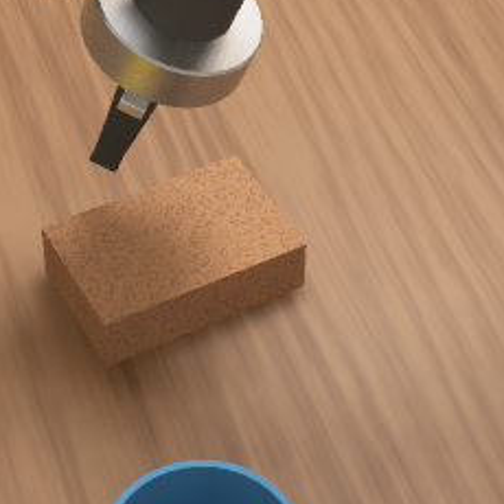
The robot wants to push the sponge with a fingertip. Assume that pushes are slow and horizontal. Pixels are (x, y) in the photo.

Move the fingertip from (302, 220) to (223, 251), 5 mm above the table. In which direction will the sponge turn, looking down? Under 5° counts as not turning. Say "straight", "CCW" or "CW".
straight
